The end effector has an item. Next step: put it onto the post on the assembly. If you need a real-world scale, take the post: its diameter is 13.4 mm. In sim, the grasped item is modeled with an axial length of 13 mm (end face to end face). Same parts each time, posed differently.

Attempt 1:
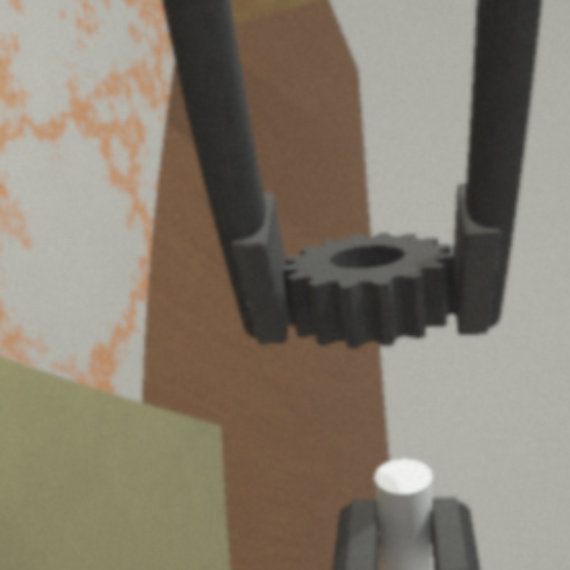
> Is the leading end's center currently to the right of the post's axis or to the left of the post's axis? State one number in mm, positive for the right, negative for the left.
-5.3
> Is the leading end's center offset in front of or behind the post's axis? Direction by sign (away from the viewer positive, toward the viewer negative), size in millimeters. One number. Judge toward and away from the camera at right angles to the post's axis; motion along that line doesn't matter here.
2.6
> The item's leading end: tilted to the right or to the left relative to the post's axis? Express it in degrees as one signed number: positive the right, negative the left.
2
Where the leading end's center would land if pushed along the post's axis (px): [381, 471]

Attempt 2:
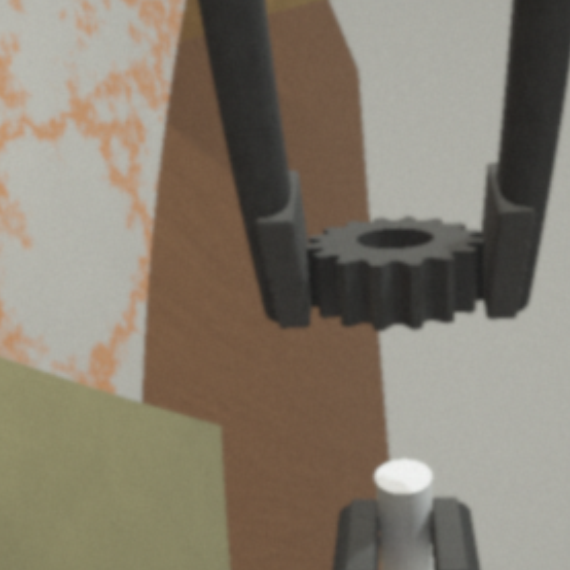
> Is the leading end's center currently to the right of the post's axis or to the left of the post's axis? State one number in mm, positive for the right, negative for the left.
0.0
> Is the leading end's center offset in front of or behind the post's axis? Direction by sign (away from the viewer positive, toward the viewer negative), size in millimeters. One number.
0.0
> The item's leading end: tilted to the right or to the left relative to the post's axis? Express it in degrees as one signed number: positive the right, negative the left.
0
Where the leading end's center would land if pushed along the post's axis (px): [403, 476]

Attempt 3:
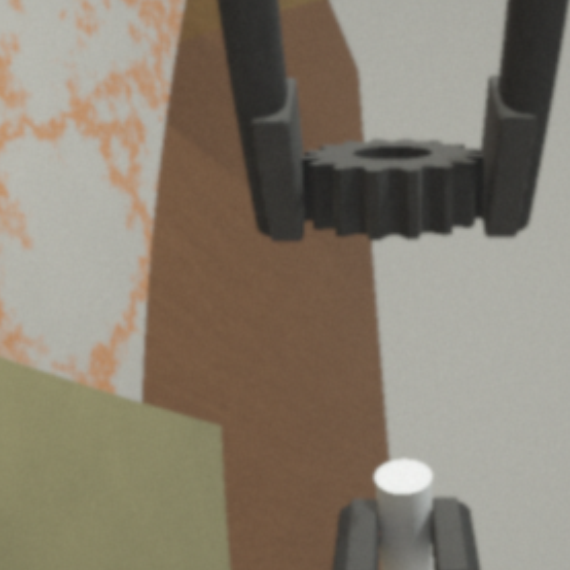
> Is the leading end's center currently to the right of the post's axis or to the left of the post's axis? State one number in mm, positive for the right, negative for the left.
-0.1
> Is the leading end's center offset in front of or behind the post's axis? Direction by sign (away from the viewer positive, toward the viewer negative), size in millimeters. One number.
2.0
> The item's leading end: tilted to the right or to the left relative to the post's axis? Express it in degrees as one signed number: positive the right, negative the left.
-1
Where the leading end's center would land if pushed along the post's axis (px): [402, 471]

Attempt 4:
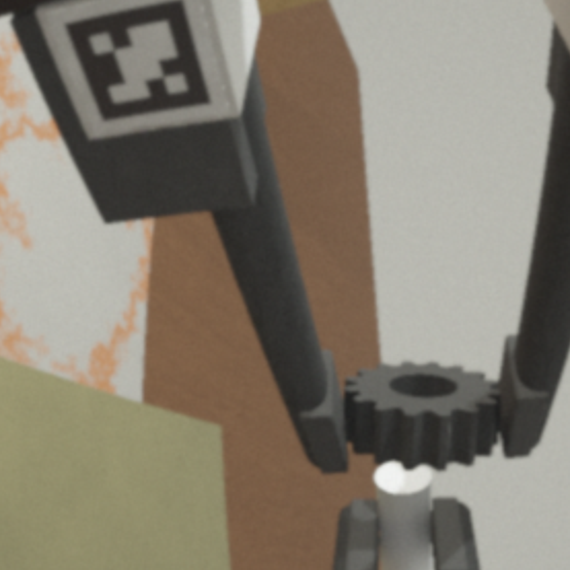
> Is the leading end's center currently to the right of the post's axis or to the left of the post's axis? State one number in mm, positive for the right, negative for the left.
4.4
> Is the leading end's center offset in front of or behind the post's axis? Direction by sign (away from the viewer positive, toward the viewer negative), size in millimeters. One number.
-0.1
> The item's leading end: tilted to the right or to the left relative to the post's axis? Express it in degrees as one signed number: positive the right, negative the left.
-4
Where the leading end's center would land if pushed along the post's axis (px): [421, 476]
